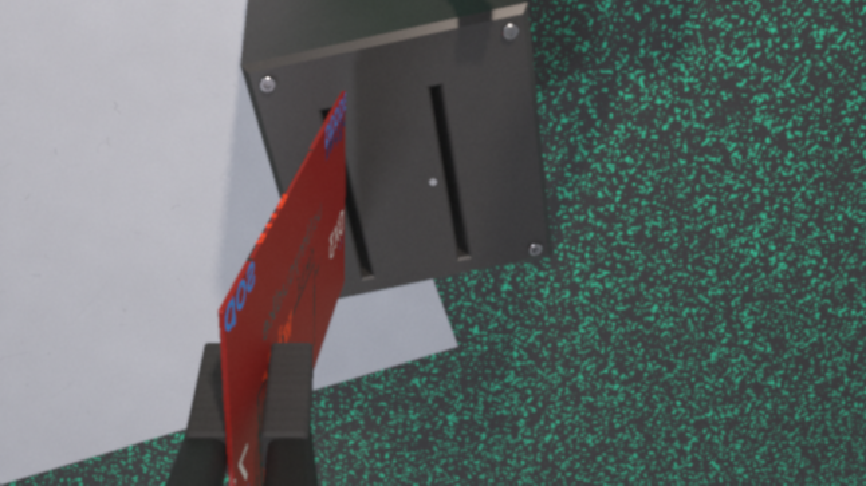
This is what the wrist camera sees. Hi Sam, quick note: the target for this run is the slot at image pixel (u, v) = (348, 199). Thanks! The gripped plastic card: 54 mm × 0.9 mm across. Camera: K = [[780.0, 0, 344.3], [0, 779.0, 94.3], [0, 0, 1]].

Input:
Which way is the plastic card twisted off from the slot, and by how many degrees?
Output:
Clockwise, 12°
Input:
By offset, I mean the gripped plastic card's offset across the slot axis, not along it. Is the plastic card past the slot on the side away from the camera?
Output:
No
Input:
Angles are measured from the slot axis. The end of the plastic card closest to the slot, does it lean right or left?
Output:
It leans right.
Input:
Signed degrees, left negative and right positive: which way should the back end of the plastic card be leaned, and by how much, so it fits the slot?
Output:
+15°
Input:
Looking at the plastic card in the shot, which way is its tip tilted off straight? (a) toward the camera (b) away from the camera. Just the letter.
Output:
b
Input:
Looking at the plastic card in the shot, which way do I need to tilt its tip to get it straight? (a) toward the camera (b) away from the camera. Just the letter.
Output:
a
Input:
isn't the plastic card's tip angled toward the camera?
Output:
no
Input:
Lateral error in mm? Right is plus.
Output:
-1 mm
